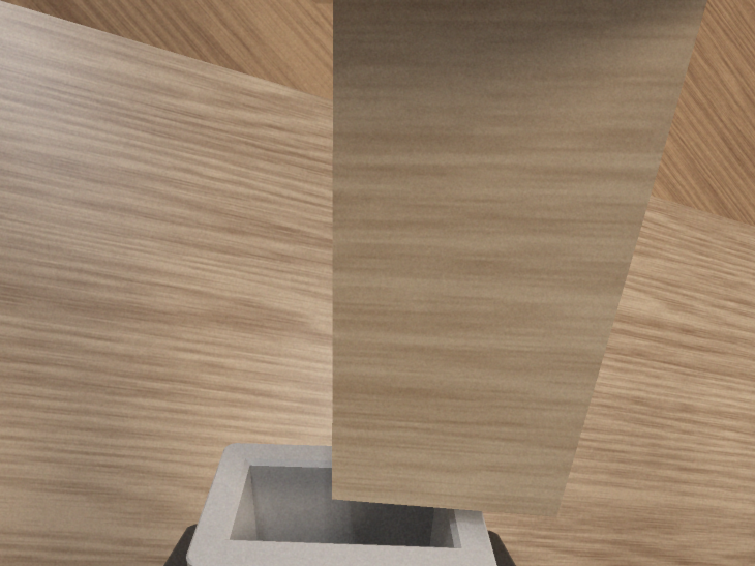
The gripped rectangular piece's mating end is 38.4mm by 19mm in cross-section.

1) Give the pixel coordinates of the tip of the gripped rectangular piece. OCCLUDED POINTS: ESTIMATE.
(438, 471)

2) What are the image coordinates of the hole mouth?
(342, 498)

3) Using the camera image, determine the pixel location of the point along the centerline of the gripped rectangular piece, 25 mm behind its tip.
(454, 355)

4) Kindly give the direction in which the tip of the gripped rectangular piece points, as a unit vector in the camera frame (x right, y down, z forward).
[0.00, 0.87, 0.49]

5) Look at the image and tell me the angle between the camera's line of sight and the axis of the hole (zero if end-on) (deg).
46

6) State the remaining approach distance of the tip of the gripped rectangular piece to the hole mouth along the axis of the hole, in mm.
4 mm

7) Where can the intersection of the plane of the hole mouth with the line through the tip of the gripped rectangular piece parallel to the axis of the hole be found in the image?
(436, 487)

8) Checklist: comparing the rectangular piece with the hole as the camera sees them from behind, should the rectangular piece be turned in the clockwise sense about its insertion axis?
No

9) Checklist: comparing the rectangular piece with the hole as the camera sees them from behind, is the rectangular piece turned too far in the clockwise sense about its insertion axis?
Yes

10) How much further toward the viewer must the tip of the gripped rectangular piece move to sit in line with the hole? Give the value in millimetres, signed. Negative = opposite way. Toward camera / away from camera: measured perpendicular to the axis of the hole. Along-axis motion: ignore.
6

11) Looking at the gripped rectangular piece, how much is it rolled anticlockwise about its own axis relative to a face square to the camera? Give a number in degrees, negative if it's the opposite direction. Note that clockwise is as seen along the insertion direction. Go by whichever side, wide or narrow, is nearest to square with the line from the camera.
8
